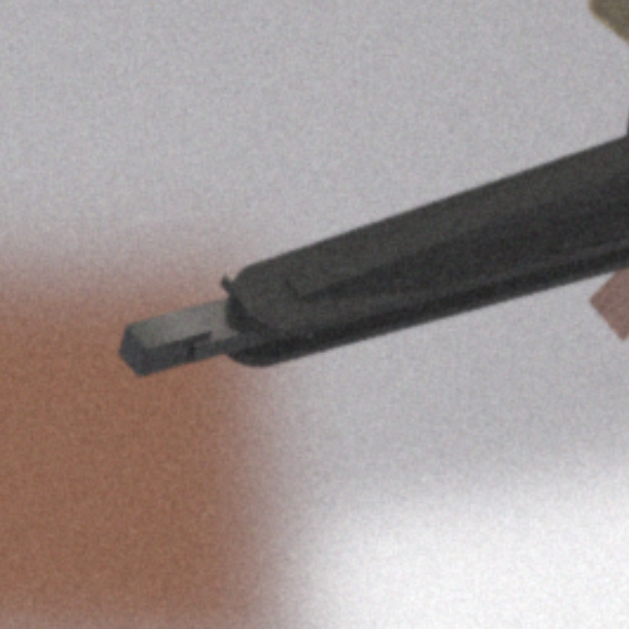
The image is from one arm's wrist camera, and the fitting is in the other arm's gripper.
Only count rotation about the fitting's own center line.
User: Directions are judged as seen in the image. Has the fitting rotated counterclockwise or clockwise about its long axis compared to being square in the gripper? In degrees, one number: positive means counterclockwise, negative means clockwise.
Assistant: 12
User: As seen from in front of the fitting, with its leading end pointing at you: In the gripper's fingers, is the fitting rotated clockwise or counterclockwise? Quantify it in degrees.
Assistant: Counterclockwise, 12 deg
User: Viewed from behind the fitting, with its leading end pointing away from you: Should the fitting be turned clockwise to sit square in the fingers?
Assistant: No
